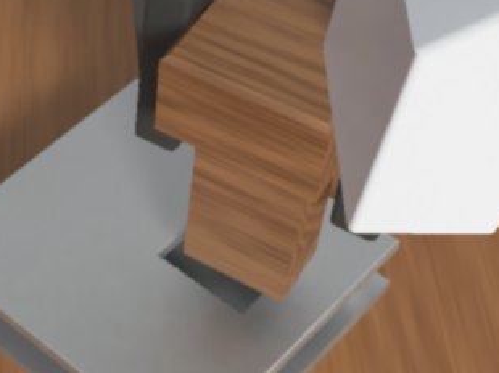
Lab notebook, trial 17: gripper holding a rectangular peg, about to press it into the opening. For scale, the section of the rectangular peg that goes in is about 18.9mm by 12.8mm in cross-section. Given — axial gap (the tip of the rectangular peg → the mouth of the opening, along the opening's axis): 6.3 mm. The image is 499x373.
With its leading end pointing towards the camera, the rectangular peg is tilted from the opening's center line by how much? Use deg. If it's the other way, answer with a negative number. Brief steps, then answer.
Leading end at (249, 253)
50 mm back along its center line: (284, 46)
If it were straight, that would be at (275, 39)
The difference has a component of 6.2 px towards the camera
At about 4.64 px/mm, that's 6.2 / 4.64 = 1.3 mm
Its top leans asin(1.3 / 50) = 1° that way, so its leading end points away from the camera
Final answer: -1
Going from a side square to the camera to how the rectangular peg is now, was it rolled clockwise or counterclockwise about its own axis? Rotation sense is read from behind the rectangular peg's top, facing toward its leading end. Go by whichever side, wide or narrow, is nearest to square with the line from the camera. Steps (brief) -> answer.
Across its leading end, its midline runs from (204, 231) to (296, 276)
Square to the camera, that would run from (198, 244) to (301, 263)
So it's rolled about 20° clockwise
Final answer: clockwise
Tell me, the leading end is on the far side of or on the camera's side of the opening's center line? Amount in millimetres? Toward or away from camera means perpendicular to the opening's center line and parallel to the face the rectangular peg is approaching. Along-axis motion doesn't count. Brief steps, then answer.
Leading end at (249, 253), opening at (222, 260)
Gap along the axis ≈ 6.3 mm
Pushed straight in, it lands at (246, 276)
Its miss has a component of 13.1 px towards the camera
Scale that way ≈ 4.45 px/mm
Offset = 13.1 / 4.45 = 2.9 mm
Final answer: 2.9 mm to the camera's side
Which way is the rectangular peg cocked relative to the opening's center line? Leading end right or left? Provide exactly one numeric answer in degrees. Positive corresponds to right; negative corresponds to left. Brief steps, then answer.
Leading end at (249, 253)
50 mm back along its center line: (284, 46)
If it were straight, that would be at (275, 39)
The difference has a component of 10.1 px right
At about 7.0 px/mm, that's 10.1 / 7.0 = 1.4 mm
Its top leans asin(1.4 / 50) = 2° that way, so its leading end points left
Final answer: -2
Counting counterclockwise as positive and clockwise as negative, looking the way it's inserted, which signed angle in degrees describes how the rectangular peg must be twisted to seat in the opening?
-11°
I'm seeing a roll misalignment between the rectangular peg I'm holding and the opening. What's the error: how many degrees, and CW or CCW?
11° CCW
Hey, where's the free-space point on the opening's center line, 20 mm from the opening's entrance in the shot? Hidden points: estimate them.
(229, 186)
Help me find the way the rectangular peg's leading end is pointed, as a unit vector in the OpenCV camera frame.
[0.01, 0.67, 0.75]
